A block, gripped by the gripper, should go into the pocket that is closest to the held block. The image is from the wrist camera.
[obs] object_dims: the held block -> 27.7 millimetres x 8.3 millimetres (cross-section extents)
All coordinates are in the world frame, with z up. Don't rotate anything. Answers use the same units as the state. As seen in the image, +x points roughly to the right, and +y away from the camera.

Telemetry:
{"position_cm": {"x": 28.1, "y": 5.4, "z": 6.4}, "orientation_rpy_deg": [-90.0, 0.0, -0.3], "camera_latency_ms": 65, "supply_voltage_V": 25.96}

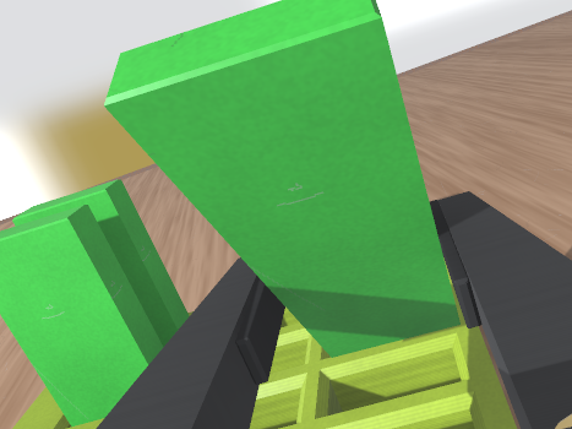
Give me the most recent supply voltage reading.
25.96 V
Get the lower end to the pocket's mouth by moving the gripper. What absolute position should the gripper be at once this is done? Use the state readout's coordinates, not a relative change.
{"x": 27.7, "y": 5.4, "z": 5.2}
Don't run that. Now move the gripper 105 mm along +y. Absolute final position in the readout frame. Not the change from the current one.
{"x": 28.1, "y": 15.9, "z": 6.4}
